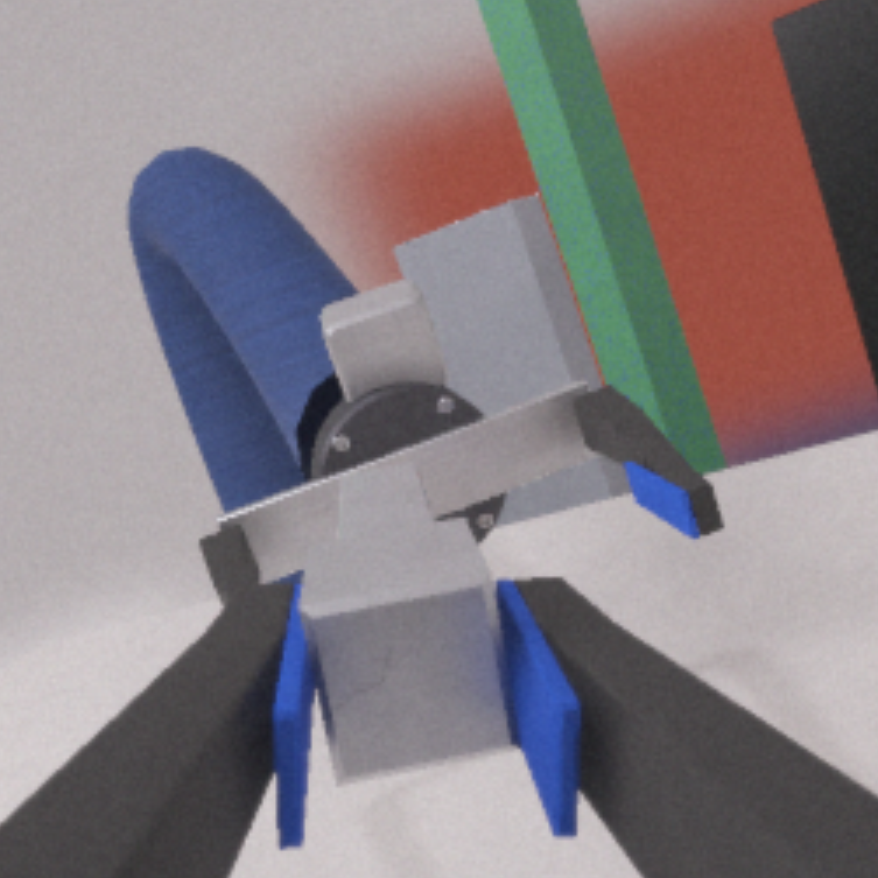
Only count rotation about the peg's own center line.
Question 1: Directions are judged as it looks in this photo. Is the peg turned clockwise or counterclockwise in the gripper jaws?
counterclockwise

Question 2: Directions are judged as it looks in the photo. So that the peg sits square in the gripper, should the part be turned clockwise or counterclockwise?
clockwise

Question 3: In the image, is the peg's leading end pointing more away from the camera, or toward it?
away
